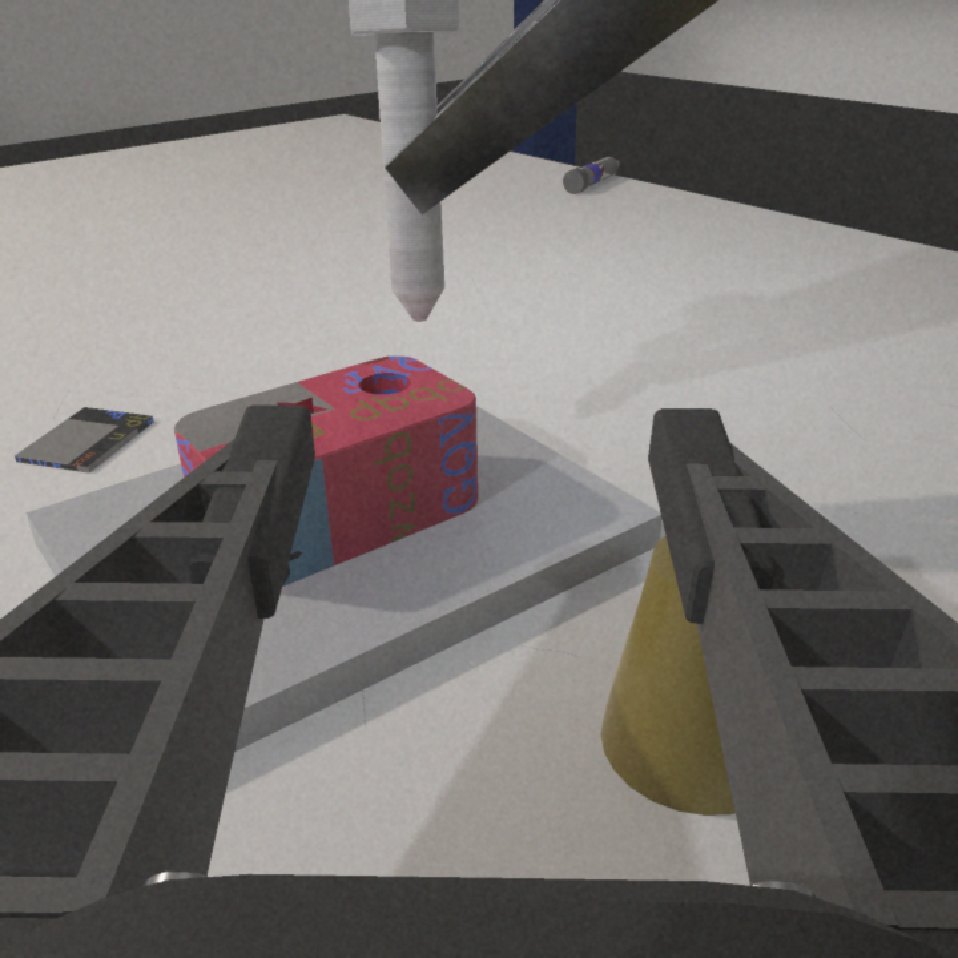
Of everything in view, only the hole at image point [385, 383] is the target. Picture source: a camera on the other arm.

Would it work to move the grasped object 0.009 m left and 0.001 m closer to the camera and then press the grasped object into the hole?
No. Swing the grasped object's back end 7° closer to the camera, pivoting on its tip. Then make that move, and slide it straight in.
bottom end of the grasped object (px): [420, 320]
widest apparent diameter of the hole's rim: 52 px
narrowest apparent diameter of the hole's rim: 22 px
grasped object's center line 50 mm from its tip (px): [406, 78]
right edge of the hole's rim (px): [411, 381]
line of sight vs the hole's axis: 66°
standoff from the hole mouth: 0.015 m
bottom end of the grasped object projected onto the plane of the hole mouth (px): [422, 379]
